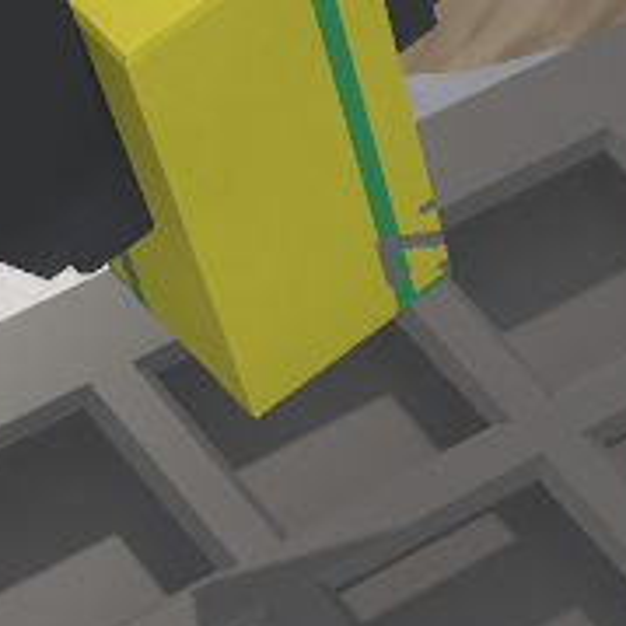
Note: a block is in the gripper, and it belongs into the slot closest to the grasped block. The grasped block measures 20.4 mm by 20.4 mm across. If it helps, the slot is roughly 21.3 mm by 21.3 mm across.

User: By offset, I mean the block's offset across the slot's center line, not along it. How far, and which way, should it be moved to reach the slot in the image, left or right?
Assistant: 3.2 mm right
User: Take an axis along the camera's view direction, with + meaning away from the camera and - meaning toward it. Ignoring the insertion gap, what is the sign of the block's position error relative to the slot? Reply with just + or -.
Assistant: -
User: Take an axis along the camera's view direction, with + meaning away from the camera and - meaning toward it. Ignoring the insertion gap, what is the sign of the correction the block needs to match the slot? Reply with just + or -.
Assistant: +
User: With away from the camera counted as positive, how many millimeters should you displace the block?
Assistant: 2.1 mm
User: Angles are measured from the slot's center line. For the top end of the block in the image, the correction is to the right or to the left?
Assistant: right
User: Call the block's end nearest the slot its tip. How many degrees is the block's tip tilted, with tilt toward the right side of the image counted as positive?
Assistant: 10.4°
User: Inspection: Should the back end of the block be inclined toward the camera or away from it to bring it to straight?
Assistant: The back end should be inclined 5.1° away from the camera.
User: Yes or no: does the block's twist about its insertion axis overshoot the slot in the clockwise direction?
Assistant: No
